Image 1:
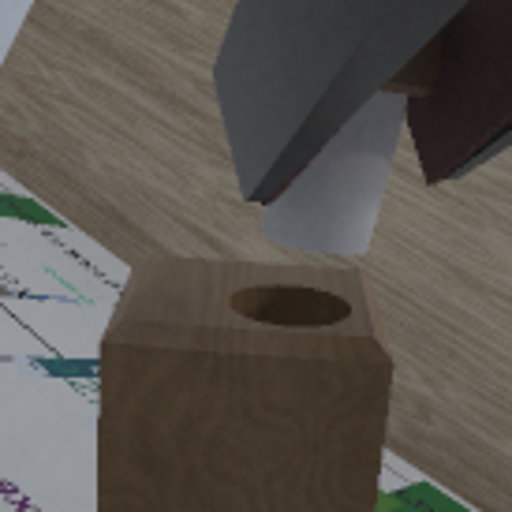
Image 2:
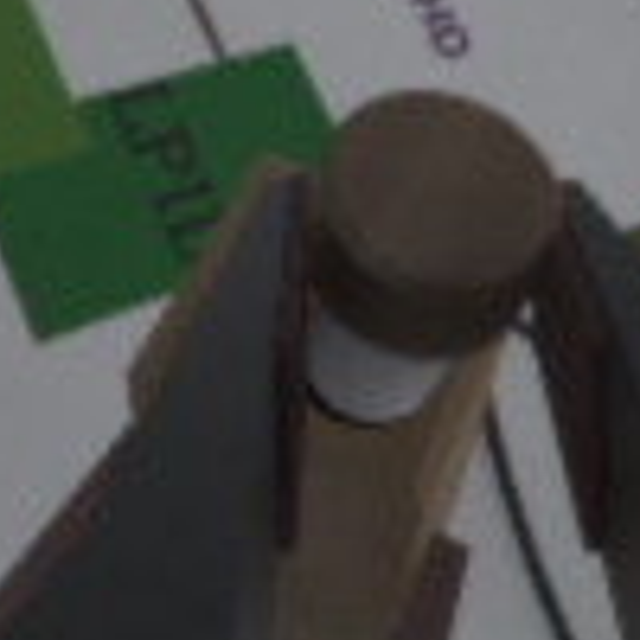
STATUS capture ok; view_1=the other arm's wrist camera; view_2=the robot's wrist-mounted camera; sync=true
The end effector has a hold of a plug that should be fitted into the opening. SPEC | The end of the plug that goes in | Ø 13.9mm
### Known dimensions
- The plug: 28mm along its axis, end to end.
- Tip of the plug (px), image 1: (314, 241)
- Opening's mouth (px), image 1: (290, 304)
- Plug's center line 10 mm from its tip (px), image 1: (331, 151)
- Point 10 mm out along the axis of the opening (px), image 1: (297, 220)
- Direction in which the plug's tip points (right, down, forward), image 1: [-0.18, 0.98, 0.06]
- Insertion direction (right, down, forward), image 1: [-0.07, 0.99, 0.15]
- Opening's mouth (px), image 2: (363, 357)
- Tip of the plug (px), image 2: (370, 359)
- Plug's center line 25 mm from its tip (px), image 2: (436, 205)
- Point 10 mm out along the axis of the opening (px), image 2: (371, 307)
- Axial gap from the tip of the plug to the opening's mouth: 8.9 mm
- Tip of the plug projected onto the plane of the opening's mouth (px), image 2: (363, 401)
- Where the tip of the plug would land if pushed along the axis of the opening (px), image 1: (307, 318)

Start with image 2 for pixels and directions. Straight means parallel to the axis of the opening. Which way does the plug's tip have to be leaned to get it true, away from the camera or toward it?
Away

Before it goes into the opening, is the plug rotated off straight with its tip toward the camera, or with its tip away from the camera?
It's rotated with its tip toward the camera.

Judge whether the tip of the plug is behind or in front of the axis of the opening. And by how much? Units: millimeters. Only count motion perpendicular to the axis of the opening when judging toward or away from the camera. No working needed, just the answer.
In front, 4.3 mm

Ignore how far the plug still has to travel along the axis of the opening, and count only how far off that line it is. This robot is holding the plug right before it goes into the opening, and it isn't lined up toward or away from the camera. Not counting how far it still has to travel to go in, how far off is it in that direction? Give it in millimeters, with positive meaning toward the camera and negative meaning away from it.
+4.3 mm

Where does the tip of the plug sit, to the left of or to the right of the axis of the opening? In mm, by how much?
Right, 0.7 mm

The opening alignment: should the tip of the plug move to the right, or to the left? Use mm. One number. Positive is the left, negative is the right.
0.7

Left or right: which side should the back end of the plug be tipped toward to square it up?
Left

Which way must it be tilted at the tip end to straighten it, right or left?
right
